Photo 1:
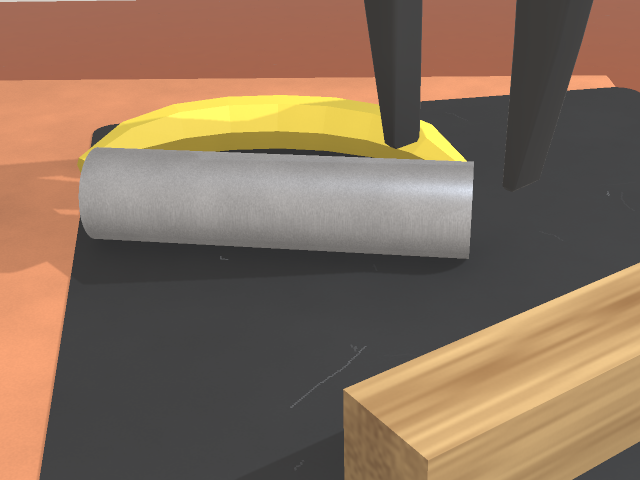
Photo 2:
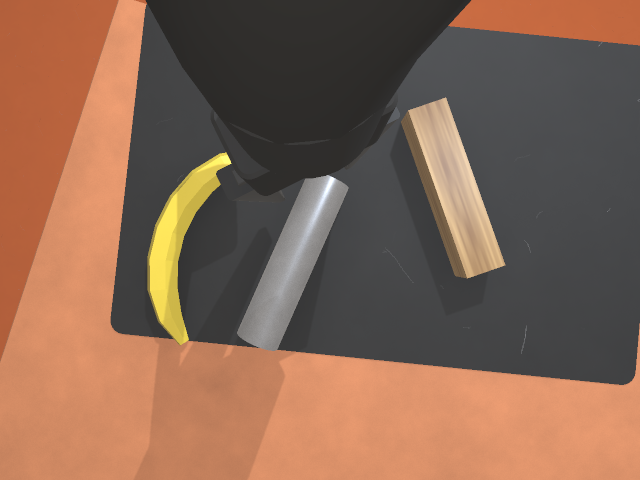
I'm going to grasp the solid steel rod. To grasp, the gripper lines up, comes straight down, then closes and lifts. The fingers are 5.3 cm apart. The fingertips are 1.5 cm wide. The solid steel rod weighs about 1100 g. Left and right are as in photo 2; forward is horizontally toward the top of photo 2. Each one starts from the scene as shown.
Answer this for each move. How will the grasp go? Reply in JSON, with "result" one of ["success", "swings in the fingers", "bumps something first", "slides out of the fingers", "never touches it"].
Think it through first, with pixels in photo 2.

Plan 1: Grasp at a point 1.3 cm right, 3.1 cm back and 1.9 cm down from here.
Open fingertips: (299, 231) and (356, 203)
Their height above the table: 1.2 cm
Way in: a finger hits the solid steel rod at (301, 236).
Answer: {"result": "bumps something first"}

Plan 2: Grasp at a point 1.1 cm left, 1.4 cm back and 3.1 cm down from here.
Open fingertips: (271, 212) and (326, 185)
Their height above the table: -0.1 cm
Way in: a finger hits the solid steel rod at (329, 175).
Answer: {"result": "bumps something first"}
